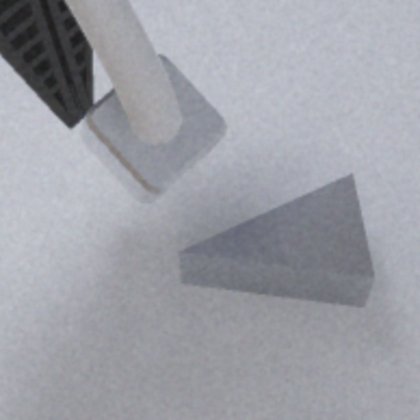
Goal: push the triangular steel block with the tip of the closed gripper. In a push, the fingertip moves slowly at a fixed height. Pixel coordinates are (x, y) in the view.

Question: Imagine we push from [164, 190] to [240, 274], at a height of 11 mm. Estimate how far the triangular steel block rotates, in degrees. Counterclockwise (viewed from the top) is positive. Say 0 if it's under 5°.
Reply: 20
